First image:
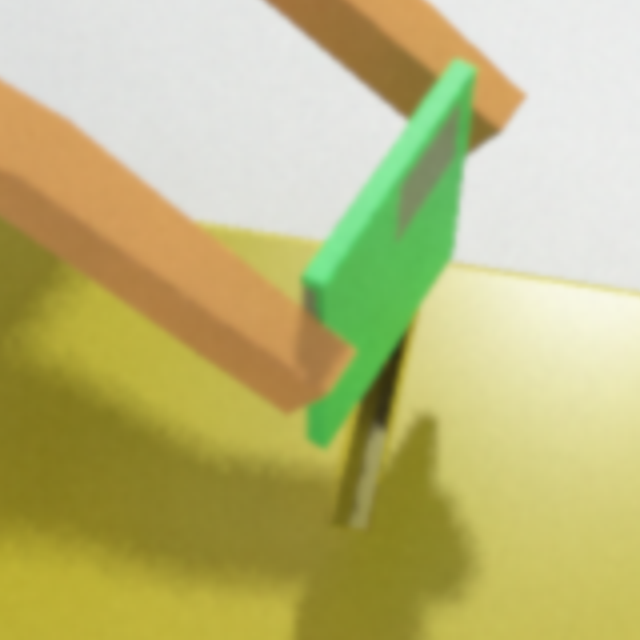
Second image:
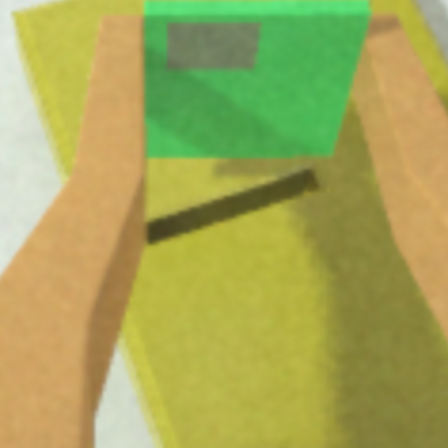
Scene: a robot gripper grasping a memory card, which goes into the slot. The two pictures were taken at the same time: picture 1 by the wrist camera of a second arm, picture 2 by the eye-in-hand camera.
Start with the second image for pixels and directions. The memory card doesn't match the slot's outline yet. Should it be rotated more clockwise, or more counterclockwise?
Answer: It should be rotated more counterclockwise.
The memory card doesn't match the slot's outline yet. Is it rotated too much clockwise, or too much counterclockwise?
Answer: It's rotated too much clockwise.
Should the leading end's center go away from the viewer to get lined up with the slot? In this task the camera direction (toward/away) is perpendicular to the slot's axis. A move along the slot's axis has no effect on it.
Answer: No
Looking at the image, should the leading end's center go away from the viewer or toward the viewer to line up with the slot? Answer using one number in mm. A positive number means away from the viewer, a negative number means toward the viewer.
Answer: -1
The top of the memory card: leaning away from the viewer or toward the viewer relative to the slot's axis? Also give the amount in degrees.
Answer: Away, 4°
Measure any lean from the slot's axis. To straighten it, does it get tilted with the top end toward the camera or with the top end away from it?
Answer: Top toward
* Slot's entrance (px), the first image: (373, 410)
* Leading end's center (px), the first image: (382, 346)
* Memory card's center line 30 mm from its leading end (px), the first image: (391, 180)
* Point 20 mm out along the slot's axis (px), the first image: (363, 312)
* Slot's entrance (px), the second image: (232, 204)
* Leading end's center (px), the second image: (237, 151)
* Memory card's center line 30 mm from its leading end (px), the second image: (257, 16)
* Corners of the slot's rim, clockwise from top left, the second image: (140, 221), (312, 165), (321, 186), (148, 243)
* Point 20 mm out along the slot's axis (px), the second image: (243, 144)
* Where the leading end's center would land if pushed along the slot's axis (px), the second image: (229, 194)
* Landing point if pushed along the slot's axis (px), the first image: (388, 415)
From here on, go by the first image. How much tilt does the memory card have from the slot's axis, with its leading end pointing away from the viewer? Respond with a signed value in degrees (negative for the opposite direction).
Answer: 3
